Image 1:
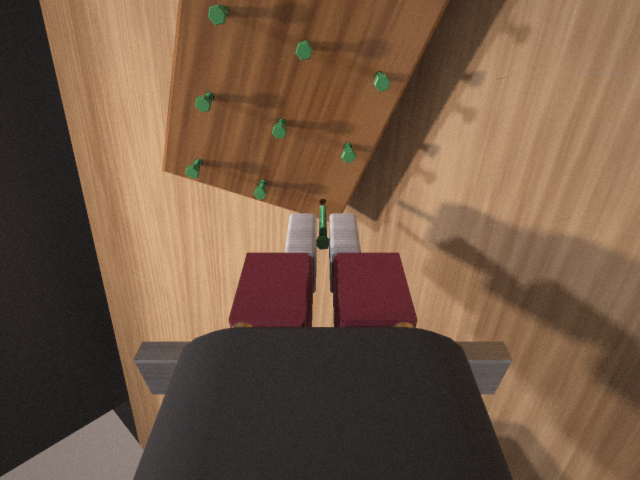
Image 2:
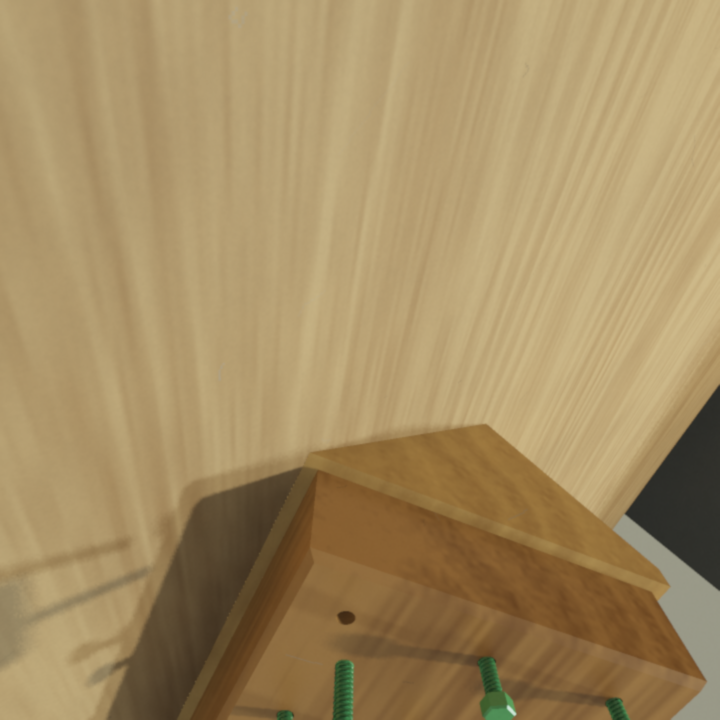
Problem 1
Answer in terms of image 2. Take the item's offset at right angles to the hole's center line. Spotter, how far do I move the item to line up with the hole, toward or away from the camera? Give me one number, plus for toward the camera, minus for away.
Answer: +1.6 mm

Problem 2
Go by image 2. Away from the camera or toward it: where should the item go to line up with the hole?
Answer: Toward it

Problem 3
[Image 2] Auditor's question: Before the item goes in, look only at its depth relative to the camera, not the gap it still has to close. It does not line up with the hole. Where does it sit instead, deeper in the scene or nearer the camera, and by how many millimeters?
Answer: Deeper in the scene, 1.6 mm
